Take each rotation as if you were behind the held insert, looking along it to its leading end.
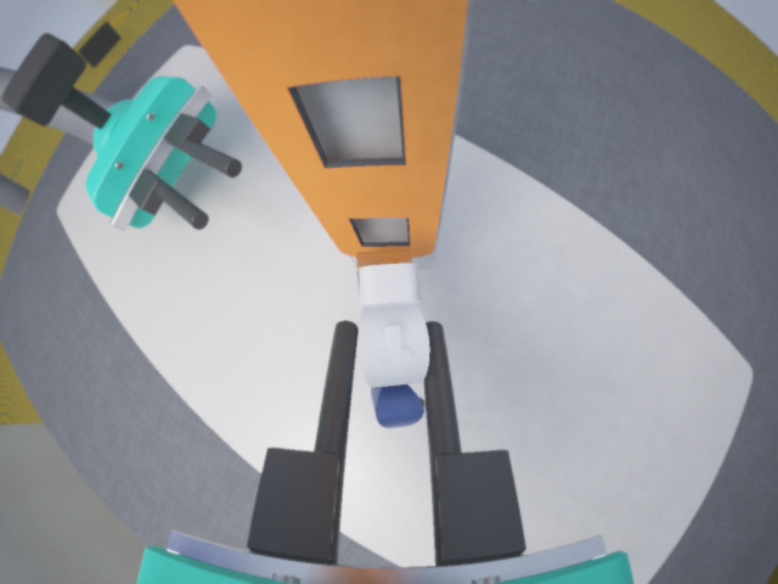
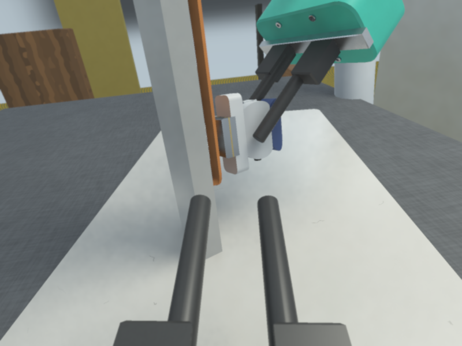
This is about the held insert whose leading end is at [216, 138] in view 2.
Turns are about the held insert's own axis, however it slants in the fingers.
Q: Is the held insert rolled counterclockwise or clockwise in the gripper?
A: clockwise
